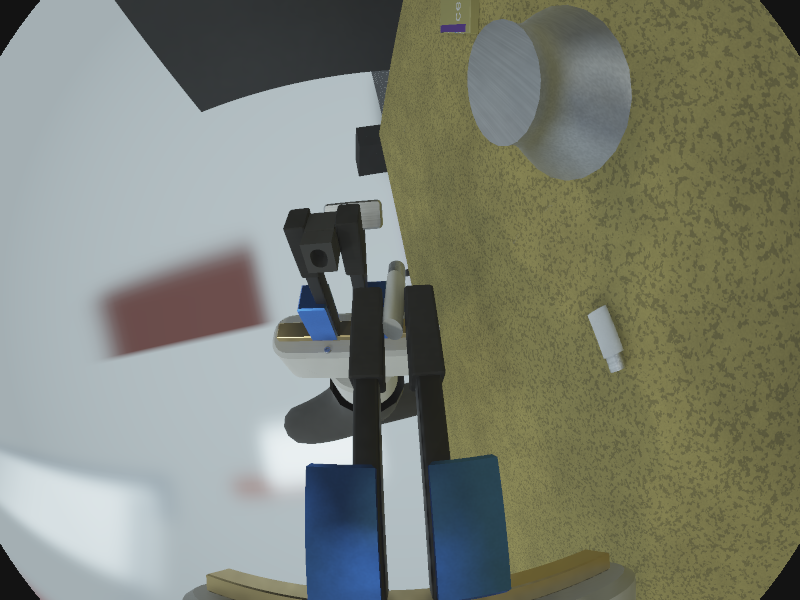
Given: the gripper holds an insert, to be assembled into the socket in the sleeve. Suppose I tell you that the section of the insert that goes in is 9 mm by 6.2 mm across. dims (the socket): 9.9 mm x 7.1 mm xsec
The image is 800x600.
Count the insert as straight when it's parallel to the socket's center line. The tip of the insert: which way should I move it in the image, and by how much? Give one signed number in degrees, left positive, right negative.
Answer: 6°
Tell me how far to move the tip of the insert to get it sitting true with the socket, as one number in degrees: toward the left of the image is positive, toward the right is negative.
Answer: 6°
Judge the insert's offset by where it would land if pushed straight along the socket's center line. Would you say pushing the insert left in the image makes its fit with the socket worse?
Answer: No
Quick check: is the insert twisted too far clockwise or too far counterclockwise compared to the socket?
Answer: counterclockwise
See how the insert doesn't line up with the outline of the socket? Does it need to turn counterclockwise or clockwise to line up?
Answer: clockwise
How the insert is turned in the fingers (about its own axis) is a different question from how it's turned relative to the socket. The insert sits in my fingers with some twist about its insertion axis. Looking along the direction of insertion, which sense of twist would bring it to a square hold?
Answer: Clockwise
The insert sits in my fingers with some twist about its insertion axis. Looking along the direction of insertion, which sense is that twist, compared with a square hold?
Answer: Counterclockwise
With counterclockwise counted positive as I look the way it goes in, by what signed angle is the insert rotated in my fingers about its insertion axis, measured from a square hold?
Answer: 8°
